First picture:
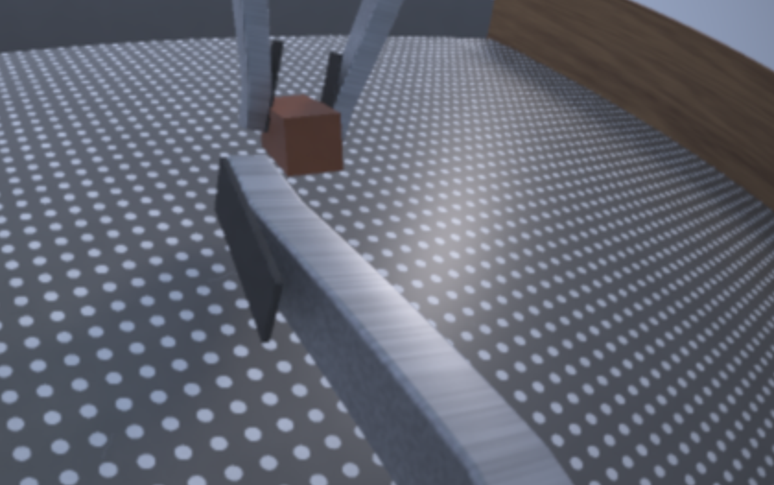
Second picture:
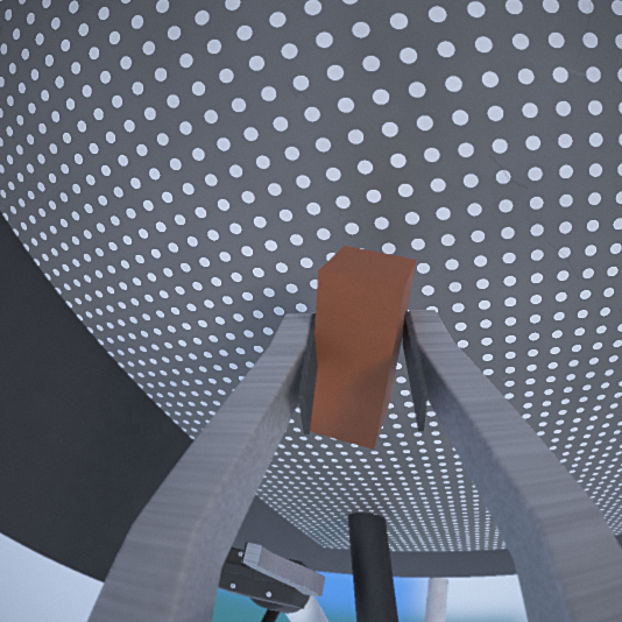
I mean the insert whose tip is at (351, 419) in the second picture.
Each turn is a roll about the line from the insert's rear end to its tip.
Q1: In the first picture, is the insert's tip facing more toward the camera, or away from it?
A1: toward

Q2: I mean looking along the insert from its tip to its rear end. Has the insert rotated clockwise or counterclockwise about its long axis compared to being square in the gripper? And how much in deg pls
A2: 16.1° counterclockwise
